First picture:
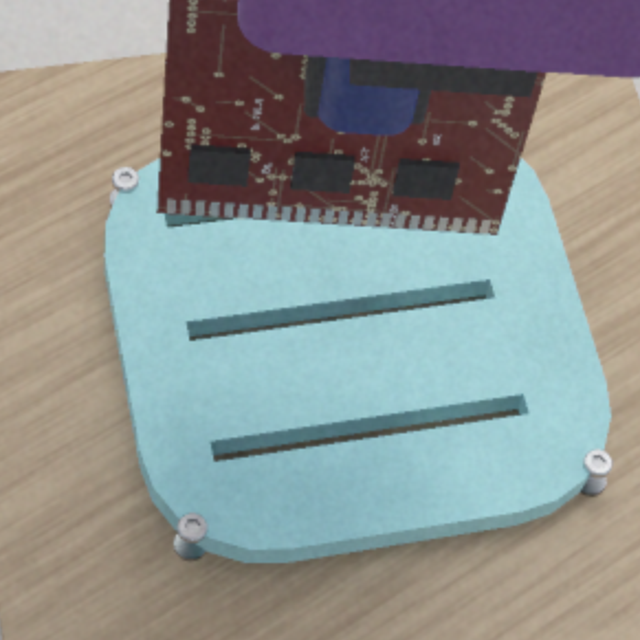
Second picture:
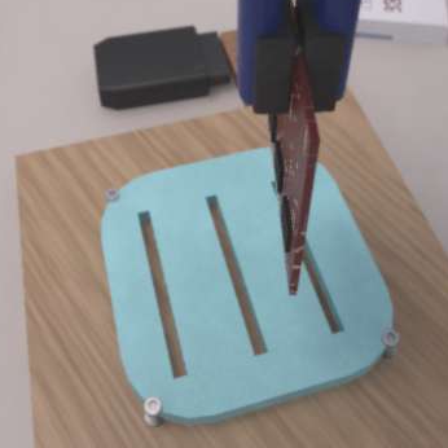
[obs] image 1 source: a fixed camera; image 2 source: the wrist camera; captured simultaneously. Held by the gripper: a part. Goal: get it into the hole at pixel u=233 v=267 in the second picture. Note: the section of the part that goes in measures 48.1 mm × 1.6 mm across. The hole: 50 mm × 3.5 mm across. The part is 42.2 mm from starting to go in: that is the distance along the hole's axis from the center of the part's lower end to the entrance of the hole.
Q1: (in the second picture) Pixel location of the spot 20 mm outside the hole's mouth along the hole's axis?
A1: (234, 228)
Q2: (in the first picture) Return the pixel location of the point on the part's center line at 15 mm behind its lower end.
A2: (338, 161)
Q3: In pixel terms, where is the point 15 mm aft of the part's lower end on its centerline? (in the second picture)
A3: (284, 156)
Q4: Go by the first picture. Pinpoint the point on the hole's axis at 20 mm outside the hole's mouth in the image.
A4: (355, 244)
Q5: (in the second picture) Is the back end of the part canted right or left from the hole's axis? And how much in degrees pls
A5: 0 degrees
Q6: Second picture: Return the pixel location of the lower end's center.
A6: (280, 197)
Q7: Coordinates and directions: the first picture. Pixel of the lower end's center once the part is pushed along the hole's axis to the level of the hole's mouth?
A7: (302, 363)
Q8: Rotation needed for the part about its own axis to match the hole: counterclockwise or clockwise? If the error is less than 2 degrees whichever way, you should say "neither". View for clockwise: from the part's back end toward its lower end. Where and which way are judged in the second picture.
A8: counterclockwise
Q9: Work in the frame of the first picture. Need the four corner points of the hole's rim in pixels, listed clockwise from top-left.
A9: (185, 321), (490, 279), (495, 298), (189, 341)
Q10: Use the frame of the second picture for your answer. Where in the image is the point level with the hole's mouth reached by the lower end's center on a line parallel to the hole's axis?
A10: (271, 286)
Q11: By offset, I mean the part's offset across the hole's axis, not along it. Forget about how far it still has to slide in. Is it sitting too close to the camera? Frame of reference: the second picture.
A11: Yes
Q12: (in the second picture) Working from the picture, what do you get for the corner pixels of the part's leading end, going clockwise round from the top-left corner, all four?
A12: (267, 120), (273, 120), (296, 293), (288, 293)
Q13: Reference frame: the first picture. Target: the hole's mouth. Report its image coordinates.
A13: (342, 309)
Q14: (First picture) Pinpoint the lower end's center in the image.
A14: (327, 220)
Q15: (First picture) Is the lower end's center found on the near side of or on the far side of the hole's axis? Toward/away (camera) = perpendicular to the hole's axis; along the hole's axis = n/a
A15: near side
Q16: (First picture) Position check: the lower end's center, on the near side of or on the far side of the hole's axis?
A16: near side
